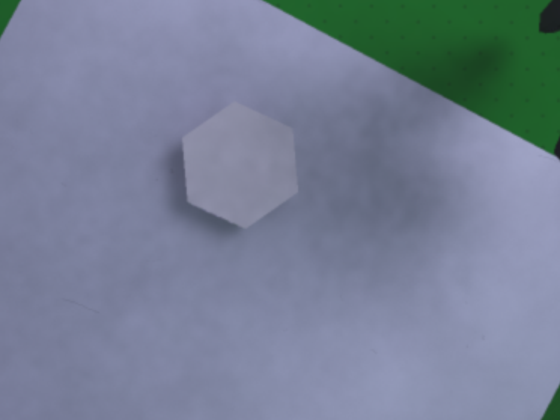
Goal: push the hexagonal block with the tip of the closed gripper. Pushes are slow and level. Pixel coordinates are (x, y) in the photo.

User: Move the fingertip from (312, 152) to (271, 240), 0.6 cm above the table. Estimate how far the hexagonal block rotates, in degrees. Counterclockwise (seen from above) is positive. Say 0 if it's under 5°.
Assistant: -22

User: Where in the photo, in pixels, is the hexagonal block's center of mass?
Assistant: (239, 166)

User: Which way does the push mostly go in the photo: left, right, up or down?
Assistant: down
